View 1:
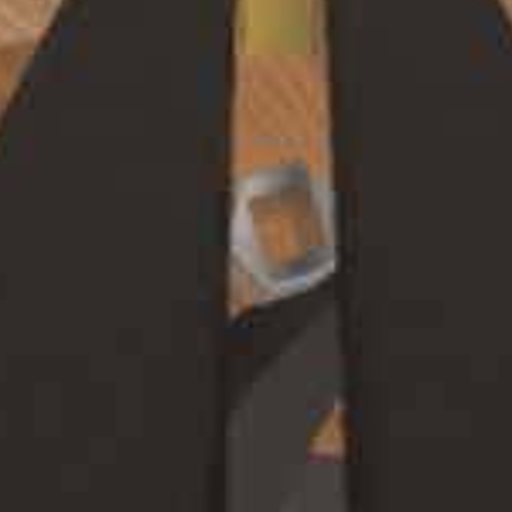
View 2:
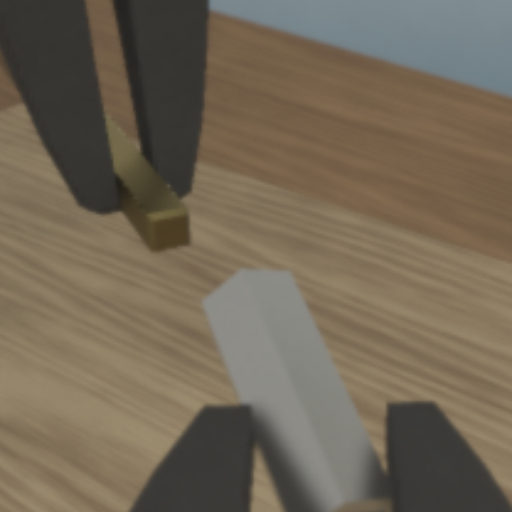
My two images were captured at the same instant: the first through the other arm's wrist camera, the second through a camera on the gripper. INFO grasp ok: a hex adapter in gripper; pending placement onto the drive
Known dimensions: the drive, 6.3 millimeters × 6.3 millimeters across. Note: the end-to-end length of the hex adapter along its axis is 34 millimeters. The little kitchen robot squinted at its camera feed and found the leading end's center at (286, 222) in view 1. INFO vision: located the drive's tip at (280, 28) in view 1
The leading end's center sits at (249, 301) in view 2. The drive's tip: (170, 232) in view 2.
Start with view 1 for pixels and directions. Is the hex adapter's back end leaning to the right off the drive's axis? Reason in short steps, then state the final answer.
Leading end at (286, 222)
30 mm back along its center line: (272, 246)
If it were straight, that would be at (287, 332)
The difference has a component of 14.8 px to the left
At about 8.43 px/mm, that's 14.8 / 8.43 = 1.8 mm
Its back end leans asin(1.8 / 30) = 3° that way, so its leading end points to the right
Final answer: No

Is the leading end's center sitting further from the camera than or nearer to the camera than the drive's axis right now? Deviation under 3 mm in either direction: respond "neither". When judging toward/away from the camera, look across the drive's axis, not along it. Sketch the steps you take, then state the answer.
View 1: leading end at (286, 222), drive at (280, 28)
View 2: leading end at (249, 301), drive at (170, 232)
Let g be the gap along the axis, d the offset away from view 1's camera, and s the offset to the right in view 1
s ≈ 0.4 mm
In view 1 it looks 19.2 mm out along the axis: 0.52 g - 0.86 d = 19.2
In view 2 it looks 12.4 mm out along the axis: 0.49 g + 0.76 d + 0.42 s = 12.4
Solving: g = 30.8 mm, d = -3.7 mm
Final answer: Nearer

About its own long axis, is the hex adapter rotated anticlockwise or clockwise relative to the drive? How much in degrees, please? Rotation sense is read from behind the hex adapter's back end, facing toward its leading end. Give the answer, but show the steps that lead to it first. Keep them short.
Across its leading end, its midline runs from (270, 167) to (303, 278)
Matched to the drive, that would run from (286, 164) to (287, 281)
So it's rolled about 17° clockwise
Final answer: 17° clockwise

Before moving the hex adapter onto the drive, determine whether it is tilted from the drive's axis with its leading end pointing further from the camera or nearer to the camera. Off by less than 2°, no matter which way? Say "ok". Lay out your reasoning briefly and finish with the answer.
Leading end at (286, 222)
30 mm back along its center line: (272, 246)
If it were straight, that would be at (287, 332)
The difference has a component of 80.6 px further from the camera
At about 8.44 px/mm, that's 80.6 / 8.44 = 9.5 mm
Its back end leans asin(9.5 / 30) = 18° that way, so its leading end points nearer to the camera
Final answer: Nearer
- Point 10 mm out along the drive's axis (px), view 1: (280, 85)
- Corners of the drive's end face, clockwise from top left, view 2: (151, 219), (186, 212), (189, 244), (155, 251)
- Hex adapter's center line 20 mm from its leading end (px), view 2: (304, 429)
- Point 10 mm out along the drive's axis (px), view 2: (193, 260)
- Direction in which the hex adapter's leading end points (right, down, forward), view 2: [-0.36, -0.73, 0.58]
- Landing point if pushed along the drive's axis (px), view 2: (171, 207)
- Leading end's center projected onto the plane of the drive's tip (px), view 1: (285, 68)

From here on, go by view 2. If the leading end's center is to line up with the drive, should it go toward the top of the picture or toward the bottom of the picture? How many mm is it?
4.0 mm down
